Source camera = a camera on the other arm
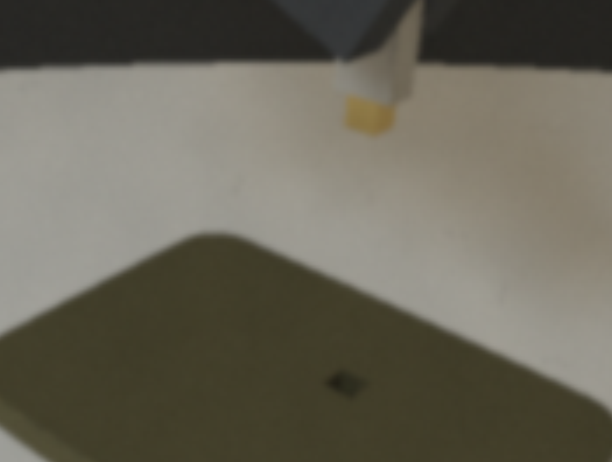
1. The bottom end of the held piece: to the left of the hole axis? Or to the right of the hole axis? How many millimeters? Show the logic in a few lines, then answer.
Lower end at (369, 127), hole at (346, 383)
Gap along the axis ≈ 46.9 mm
Pushed straight in, it lands at (334, 392)
Its miss has a component of 10.6 px to the left
Scale that way ≈ 5.97 px/mm
Offset = 10.6 / 5.97 = 1.8 mm
Answer: 1.8 mm left
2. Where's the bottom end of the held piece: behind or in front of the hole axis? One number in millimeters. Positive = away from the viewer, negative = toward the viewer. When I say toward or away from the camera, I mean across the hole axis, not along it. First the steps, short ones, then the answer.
Lower end at (369, 127), hole at (346, 383)
Gap along the axis ≈ 46.9 mm
Pushed straight in, it lands at (334, 392)
Its miss has a component of 10.9 px toward the viewer
Scale that way ≈ 3.64 px/mm
Offset = 10.9 / 3.64 = 3.0 mm
Answer: -3.0
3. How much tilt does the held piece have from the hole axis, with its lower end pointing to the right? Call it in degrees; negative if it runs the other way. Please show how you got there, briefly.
Lower end at (369, 127)
10 mm back along its center line: (376, 60)
If it were straight, that would be at (376, 60)
The difference has a component of 0.0 px to the right
At about 7.34 px/mm, that's 0.0 / 7.34 = 0.0 mm
Its top leans asin(0.0 / 10) = 0° that way
Answer: 0
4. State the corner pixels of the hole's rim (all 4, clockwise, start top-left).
(323, 384), (342, 369), (370, 383), (351, 398)
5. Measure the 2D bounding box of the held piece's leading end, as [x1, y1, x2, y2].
[344, 118, 393, 137]
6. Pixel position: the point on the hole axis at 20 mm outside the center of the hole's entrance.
(361, 282)
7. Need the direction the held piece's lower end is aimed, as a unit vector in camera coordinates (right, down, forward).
[-0.02, 0.83, 0.55]
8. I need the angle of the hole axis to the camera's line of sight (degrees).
53
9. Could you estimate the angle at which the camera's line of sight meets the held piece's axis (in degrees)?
69
